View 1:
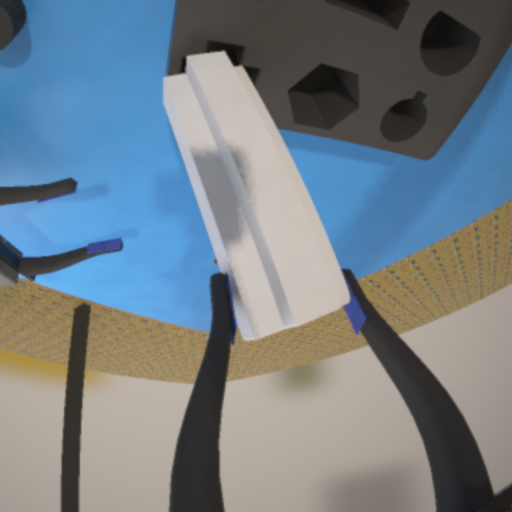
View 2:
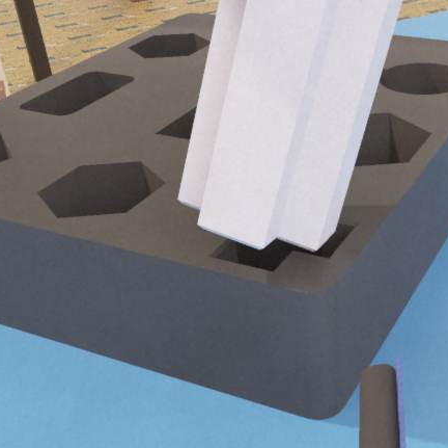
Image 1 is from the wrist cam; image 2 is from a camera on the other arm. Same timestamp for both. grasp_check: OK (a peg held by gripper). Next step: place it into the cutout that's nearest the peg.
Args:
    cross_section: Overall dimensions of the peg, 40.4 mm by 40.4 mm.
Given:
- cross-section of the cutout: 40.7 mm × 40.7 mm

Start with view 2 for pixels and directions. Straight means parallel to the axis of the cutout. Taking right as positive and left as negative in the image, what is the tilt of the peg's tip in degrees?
-19°
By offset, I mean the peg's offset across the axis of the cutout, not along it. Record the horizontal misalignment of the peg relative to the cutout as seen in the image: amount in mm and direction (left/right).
5.6 mm left
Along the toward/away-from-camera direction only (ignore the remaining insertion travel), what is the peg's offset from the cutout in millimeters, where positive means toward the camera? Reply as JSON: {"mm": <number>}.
{"mm": 8.0}
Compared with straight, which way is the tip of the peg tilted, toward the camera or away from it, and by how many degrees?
Toward the camera, 9°
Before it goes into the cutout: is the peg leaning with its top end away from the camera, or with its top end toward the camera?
away
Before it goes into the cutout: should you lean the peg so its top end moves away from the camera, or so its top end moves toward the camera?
toward
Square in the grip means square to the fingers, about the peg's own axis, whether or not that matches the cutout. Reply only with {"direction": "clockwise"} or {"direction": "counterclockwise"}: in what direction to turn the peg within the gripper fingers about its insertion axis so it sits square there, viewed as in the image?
{"direction": "counterclockwise"}
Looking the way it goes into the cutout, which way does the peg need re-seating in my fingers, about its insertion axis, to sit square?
Counterclockwise
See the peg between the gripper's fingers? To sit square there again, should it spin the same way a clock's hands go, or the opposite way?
It should spin the opposite way to a clock's hands, by 2°.
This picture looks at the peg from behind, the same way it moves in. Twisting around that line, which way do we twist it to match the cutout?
Clockwise.
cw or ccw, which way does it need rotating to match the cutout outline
cw
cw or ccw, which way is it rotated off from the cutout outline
ccw
